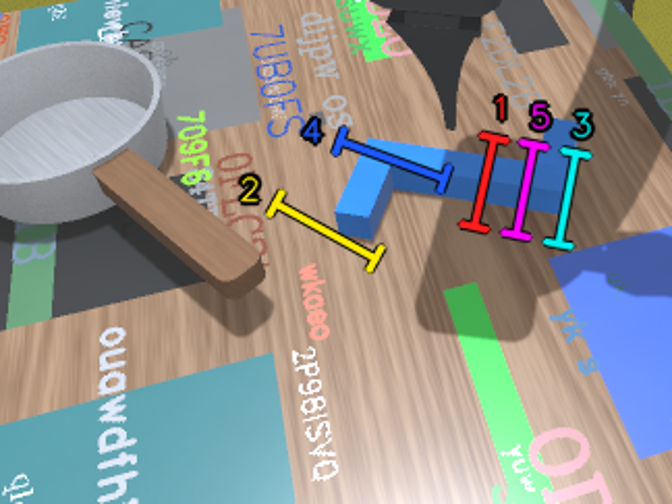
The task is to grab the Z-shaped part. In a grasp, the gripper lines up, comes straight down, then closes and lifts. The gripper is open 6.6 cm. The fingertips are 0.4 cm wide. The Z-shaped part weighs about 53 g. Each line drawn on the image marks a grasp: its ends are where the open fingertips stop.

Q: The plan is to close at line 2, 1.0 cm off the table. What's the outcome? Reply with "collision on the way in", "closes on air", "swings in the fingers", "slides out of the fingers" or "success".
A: closes on air
